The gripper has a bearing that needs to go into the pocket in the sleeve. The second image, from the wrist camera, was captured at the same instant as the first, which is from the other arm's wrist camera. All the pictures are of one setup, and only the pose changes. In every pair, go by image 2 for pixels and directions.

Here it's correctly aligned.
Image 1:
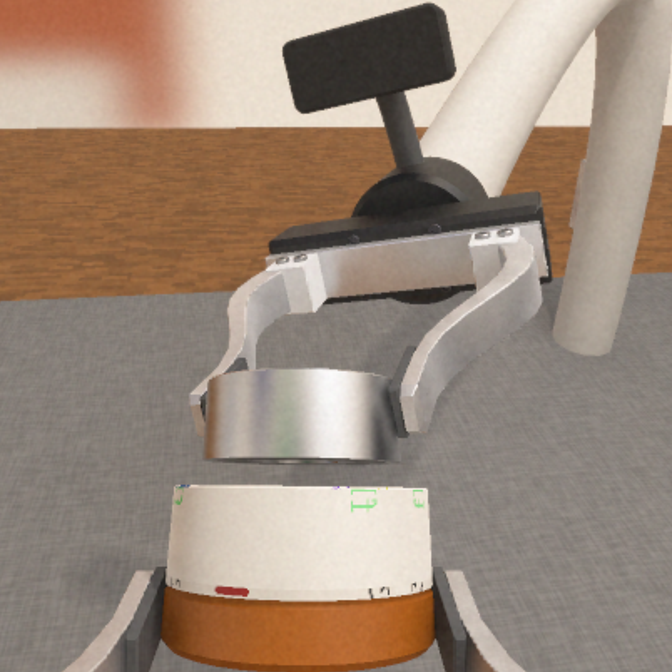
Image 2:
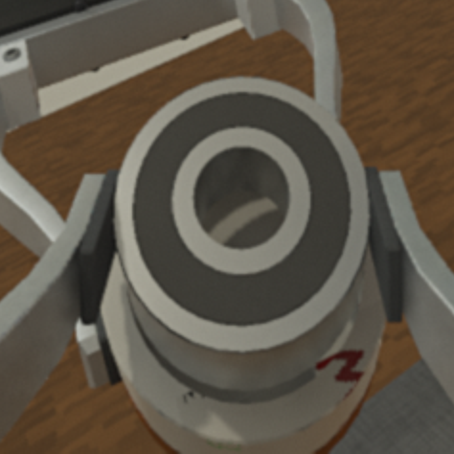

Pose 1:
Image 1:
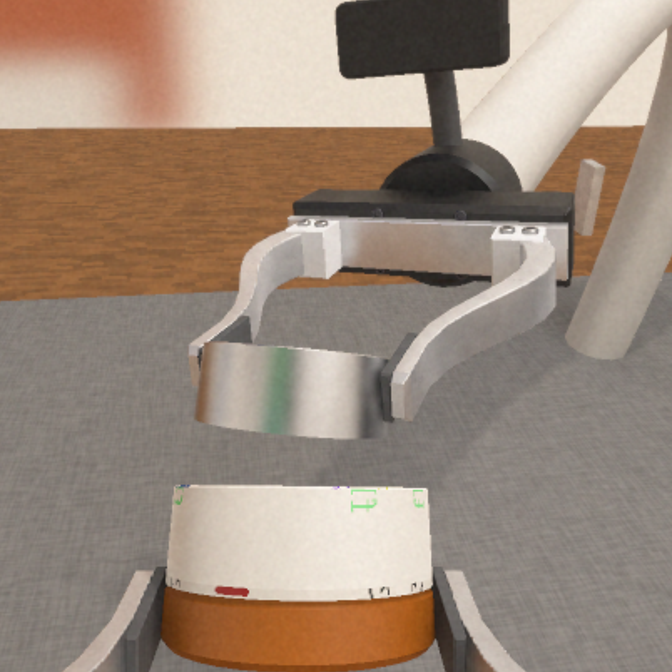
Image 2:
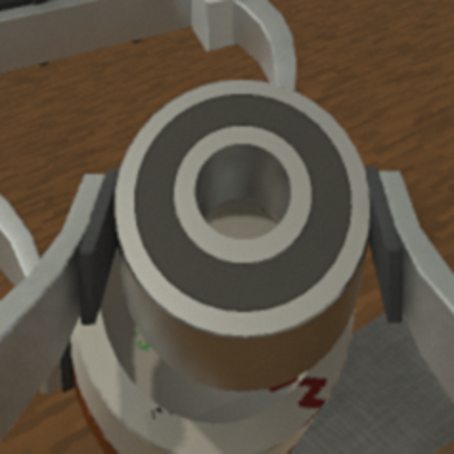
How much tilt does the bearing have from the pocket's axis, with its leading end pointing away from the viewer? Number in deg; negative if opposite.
-4
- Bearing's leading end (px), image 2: [241, 243]
